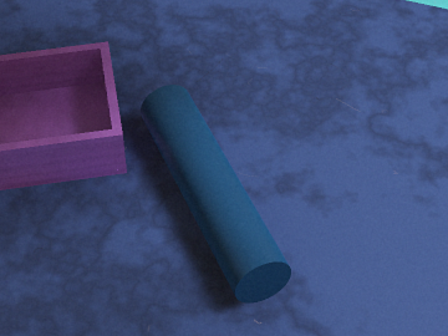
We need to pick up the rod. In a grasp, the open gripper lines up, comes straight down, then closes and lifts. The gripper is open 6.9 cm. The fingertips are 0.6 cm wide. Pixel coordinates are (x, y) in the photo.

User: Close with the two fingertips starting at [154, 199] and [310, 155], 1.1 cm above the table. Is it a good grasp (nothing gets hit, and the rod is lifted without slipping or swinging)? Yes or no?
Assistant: Yes
